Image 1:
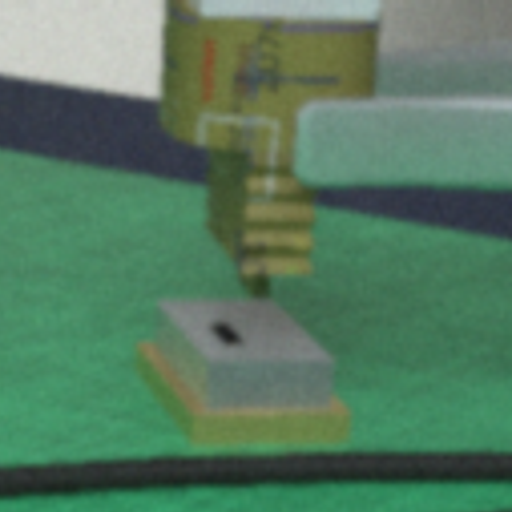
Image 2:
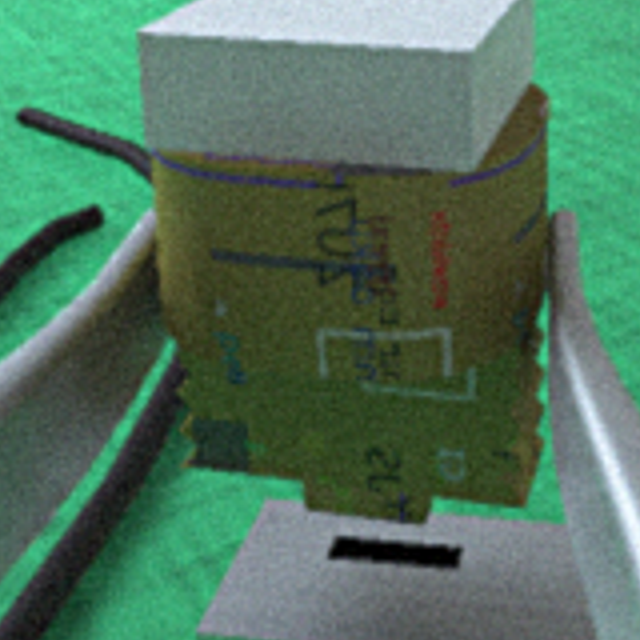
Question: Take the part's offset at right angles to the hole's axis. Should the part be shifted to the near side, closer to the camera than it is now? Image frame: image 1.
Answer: No
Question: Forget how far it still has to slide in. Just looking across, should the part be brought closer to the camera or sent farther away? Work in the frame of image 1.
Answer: farther away
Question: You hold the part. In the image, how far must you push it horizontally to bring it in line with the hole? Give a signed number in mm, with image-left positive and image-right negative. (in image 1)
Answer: +4 mm
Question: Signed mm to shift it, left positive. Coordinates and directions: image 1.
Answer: 4 mm
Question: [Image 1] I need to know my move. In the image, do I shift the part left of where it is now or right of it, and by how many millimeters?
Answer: Left of it, 4 mm
